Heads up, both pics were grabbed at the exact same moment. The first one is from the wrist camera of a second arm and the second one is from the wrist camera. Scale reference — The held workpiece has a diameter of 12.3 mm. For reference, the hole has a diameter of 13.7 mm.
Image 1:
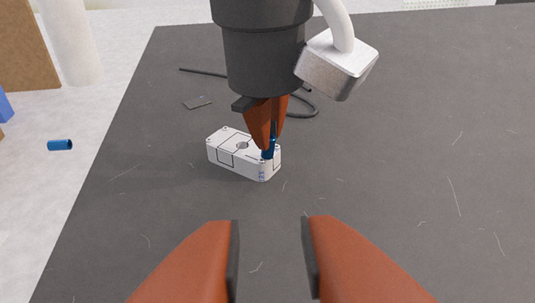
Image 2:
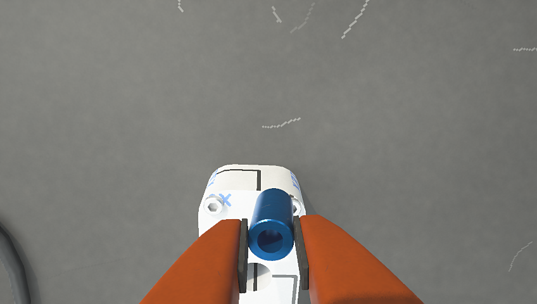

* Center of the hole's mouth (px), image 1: [242, 145]
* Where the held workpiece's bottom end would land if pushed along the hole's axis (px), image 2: [273, 200]
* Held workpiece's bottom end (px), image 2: [274, 205]
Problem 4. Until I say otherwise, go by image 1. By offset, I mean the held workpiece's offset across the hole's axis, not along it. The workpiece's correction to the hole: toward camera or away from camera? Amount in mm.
Away from camera, 24.8 mm.
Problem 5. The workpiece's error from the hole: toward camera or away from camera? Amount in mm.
Toward camera, 24.8 mm.
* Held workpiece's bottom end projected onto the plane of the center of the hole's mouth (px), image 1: [267, 159]
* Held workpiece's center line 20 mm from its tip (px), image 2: [270, 238]
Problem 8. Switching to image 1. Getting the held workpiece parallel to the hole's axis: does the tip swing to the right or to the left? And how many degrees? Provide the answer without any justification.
Right, 8°
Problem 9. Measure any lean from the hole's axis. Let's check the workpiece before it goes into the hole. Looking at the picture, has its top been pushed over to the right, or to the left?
Right
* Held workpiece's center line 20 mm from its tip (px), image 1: [269, 137]
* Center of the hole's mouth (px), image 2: [253, 277]
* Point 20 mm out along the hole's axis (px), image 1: [241, 128]
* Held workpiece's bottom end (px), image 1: [266, 155]
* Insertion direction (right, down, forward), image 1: [0.02, 0.82, 0.57]
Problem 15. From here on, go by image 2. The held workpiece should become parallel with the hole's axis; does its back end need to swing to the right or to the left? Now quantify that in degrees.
Right, 5°
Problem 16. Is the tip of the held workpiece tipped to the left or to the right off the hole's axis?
Right
